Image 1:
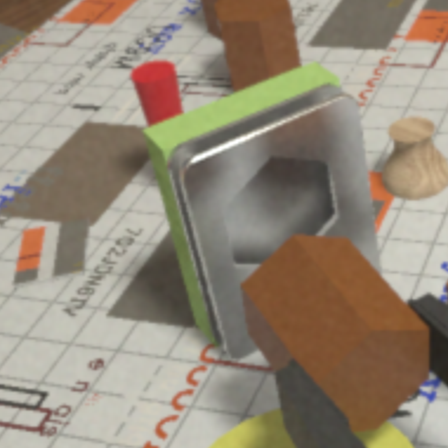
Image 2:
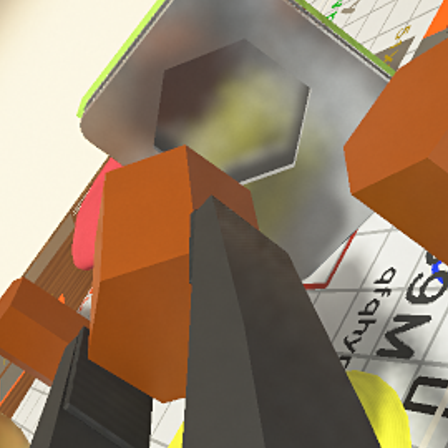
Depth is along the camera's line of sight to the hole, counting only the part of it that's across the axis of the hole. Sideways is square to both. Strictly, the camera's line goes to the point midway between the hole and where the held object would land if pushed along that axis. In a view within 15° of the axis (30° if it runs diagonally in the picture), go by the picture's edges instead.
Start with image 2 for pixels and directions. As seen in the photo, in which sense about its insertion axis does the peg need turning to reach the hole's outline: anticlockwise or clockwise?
anticlockwise

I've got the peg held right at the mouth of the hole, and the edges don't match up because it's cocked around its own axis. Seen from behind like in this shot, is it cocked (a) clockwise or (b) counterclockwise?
a

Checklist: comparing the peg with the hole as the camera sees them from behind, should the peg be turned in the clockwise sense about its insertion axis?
No

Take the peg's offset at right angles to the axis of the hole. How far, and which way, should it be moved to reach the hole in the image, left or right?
14 mm right

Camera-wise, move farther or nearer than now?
Nearer

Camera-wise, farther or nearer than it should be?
Farther

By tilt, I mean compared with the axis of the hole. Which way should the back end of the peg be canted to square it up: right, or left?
It should be canted left.

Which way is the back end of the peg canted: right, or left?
It's canted right.

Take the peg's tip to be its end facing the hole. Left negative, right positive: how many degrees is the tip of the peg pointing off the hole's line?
-3.3°

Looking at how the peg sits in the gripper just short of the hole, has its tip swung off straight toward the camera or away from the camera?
Its tip has swung 5.8° toward the camera.

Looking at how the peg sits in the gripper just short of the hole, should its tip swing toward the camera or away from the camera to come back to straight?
Its tip should swing 5.8° away from the camera.
